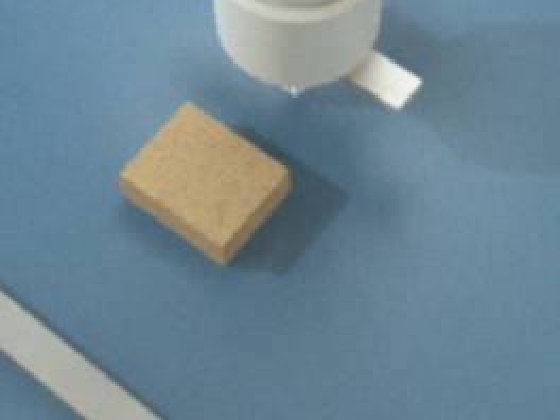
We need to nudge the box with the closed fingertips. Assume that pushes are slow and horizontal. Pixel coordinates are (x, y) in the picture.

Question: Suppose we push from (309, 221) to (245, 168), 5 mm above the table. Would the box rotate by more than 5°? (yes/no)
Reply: yes
